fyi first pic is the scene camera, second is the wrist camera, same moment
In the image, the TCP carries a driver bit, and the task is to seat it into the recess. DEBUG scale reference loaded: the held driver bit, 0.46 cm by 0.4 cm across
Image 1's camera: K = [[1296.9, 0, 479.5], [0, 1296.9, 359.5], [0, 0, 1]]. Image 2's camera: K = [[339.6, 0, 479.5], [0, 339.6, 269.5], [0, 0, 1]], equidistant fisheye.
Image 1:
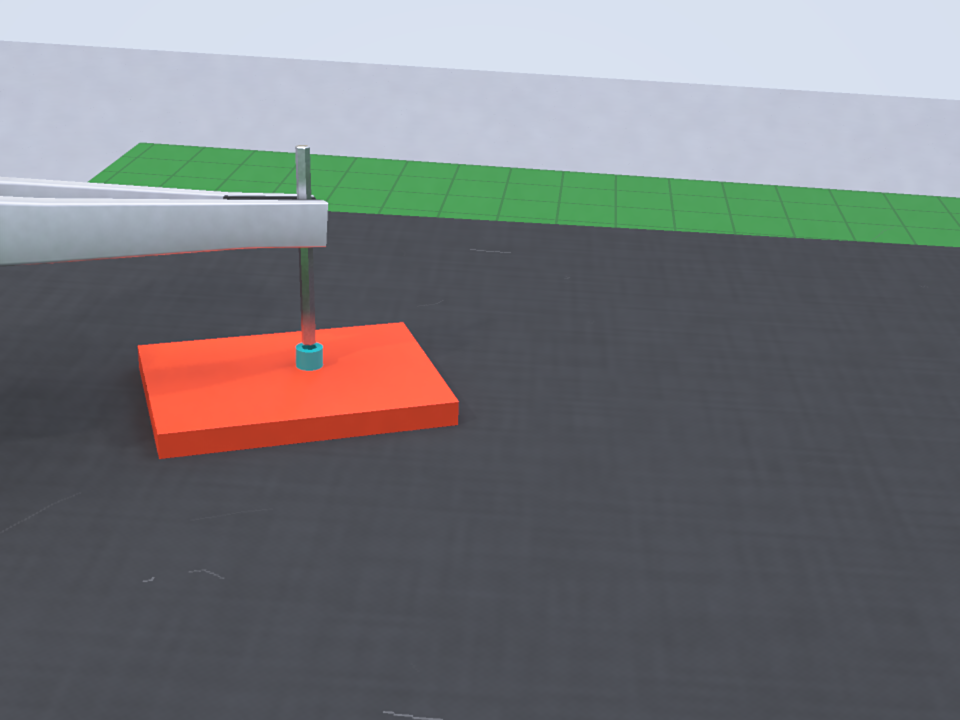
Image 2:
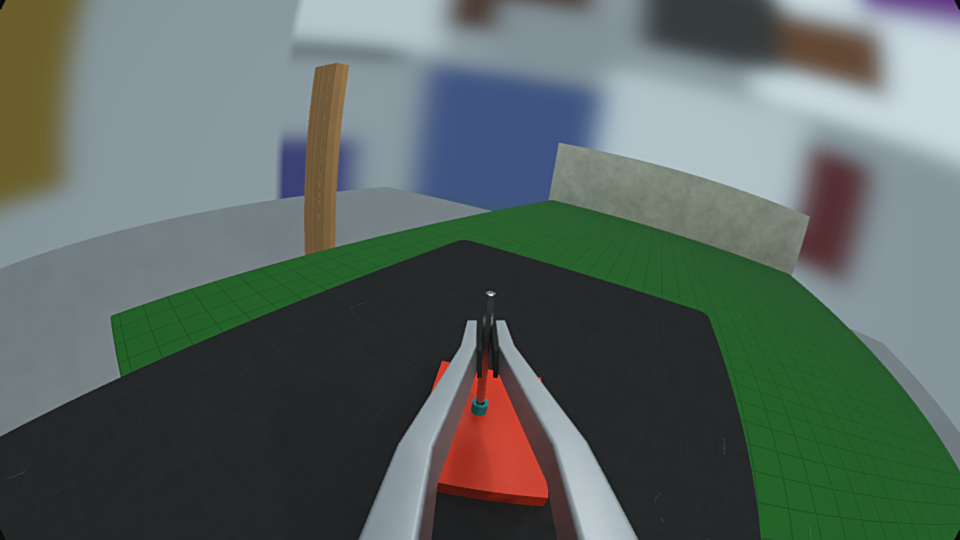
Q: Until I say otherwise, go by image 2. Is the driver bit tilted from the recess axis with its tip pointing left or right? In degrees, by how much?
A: right, 4°
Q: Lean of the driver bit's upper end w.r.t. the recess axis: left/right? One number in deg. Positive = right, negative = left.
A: -4
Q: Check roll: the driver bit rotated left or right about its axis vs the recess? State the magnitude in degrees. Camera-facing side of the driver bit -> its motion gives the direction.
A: Unclear from this view: probably between 8° left and 20° right. A closer look or another angle would help.
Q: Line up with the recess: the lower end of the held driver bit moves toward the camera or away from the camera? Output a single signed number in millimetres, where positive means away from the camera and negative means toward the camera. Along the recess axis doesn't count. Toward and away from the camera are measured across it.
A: 0.1
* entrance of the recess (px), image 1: (309, 346)
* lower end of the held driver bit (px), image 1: (308, 343)
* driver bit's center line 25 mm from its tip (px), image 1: (306, 269)
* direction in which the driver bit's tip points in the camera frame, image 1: [-0.02, 0.94, 0.35]
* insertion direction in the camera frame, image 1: [-0.04, 0.91, 0.41]
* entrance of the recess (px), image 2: (480, 402)
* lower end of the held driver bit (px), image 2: (480, 400)
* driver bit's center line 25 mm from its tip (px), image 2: (483, 364)
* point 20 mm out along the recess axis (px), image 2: (486, 374)
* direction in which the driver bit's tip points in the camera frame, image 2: [-0.07, 0.93, 0.35]
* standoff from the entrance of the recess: 1.2 mm
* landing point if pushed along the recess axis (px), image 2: (479, 402)
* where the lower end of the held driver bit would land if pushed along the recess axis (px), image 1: (308, 346)
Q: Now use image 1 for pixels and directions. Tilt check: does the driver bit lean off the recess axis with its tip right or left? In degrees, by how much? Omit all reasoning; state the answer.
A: right, 1°
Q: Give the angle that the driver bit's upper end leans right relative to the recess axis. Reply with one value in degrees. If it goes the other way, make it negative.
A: -1
